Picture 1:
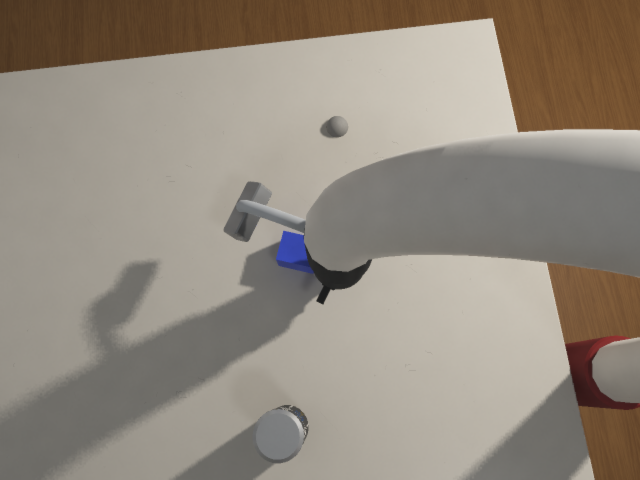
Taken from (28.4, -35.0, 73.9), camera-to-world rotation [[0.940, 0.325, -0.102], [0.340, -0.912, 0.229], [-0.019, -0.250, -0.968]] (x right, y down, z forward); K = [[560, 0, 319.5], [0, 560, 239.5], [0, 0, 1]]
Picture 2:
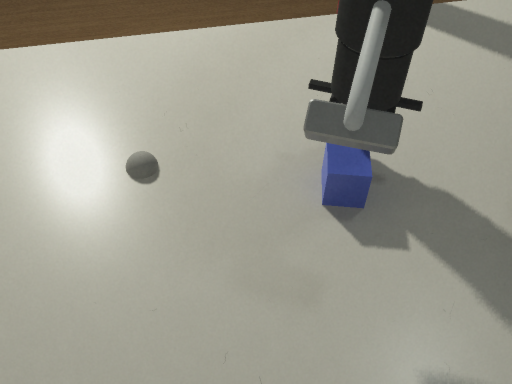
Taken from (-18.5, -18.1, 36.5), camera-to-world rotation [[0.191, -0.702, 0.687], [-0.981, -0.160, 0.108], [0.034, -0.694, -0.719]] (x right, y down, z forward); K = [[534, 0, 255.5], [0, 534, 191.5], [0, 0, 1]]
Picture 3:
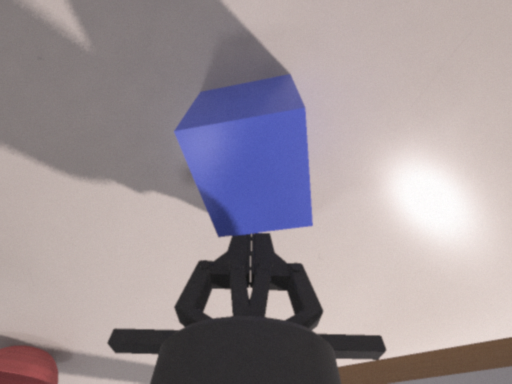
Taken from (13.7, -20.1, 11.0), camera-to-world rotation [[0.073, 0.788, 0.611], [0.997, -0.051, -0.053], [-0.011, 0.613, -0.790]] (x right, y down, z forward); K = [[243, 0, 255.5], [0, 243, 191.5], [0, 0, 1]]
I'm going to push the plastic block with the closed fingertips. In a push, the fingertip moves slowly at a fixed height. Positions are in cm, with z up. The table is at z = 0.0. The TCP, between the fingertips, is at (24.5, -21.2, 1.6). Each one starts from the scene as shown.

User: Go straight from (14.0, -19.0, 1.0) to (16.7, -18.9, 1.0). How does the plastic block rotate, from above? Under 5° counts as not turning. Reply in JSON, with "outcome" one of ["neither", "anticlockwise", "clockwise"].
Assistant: {"outcome": "clockwise"}

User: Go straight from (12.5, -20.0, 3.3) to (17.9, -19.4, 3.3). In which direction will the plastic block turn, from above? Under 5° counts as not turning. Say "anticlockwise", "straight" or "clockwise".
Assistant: clockwise

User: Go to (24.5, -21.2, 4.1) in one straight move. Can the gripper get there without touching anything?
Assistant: Yes.
